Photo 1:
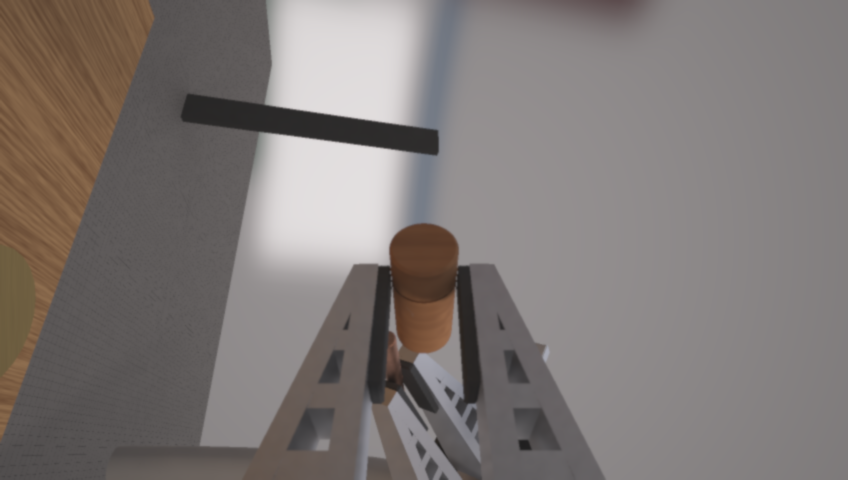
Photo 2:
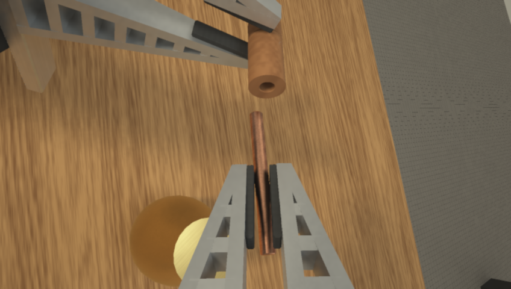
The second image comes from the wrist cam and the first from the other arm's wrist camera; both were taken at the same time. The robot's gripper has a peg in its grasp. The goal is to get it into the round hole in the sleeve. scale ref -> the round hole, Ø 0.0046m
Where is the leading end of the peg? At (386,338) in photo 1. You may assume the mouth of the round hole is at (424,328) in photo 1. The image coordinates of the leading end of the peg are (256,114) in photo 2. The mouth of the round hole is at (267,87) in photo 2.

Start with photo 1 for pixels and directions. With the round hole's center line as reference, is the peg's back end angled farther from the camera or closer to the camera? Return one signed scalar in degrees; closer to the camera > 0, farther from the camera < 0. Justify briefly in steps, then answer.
Tip at (386,338)
20 mm back along its center line: (393,373)
If it were straight, that would be at (391,377)
The difference has a component of 3.7 px farther from the camera
At about 3.78 px/mm, that's 3.7 / 3.78 = 1.0 mm
Its back end leans asin(1.0 / 20) = 3° that way, so its tip points closer to the camera
Final answer: -3
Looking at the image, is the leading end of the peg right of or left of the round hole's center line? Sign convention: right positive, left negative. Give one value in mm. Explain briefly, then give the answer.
Tip at (386,338), round hole at (424,328)
Gap along the axis ≈ 4.8 mm
Pushed straight in, it lands at (384,327)
Its miss has a component of 38.9 px left
Scale that way ≈ 4.8 px/mm
Offset = 38.9 / 4.8 = 8.1 mm
Final answer: -8.1
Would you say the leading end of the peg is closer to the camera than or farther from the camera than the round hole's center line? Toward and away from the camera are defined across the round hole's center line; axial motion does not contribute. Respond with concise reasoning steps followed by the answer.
Photo 1: tip at (386,338), round hole at (424,328)
Photo 2: tip at (256,114), round hole at (267,87)
Let g be the gap along the axis, d the offset away from photo 1's camera, and s the offset to the right in photo 1
s ≈ -8.1 mm
In photo 1 it looks 2.3 mm out along the axis: 0.5 g - 0.86 d - 0.07 s = 2.3
In photo 2 it looks 8.2 mm out along the axis: 0.79 g + 0.35 d - 0.5 s = 8.2
Solving: g = 4.9 mm, d = 0.8 mm
Final answer: farther
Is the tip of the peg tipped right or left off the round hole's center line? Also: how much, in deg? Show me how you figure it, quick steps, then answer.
Tip at (386,338)
20 mm back along its center line: (393,373)
If it were straight, that would be at (391,377)
The difference has a component of 2.3 px right
At about 3.99 px/mm, that's 2.3 / 3.99 = 0.6 mm
Its back end leans asin(0.6 / 20) = 2° that way, so its tip points left
Final answer: 2° left
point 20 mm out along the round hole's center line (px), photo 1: (424,370)
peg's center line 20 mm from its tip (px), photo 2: (261,172)
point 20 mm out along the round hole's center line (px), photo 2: (269,146)
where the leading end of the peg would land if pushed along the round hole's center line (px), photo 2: (255,101)
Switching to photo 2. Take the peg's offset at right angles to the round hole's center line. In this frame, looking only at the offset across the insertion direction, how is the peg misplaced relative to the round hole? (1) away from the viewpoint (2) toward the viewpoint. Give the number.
1
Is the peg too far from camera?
Yes
